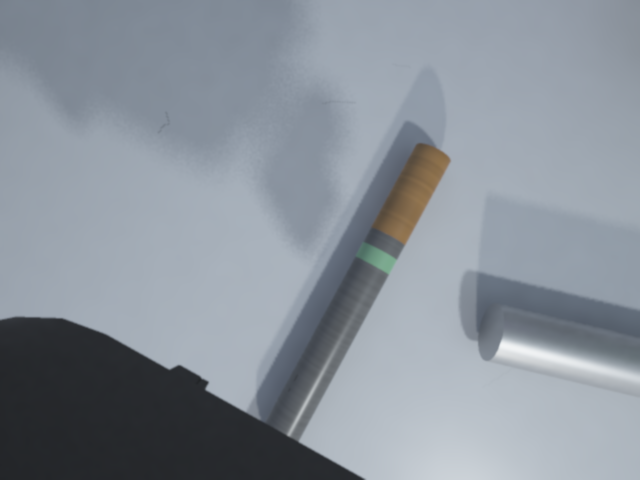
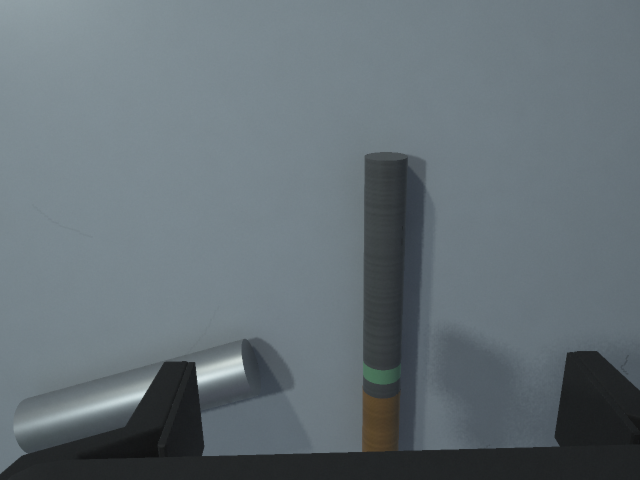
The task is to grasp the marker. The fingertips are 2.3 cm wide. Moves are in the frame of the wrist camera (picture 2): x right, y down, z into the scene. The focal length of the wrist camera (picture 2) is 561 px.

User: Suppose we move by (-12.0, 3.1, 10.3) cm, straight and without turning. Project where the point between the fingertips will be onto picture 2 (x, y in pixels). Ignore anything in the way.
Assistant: (62, 404)

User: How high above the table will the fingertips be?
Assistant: 1.7 cm

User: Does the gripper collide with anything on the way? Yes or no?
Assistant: Yes
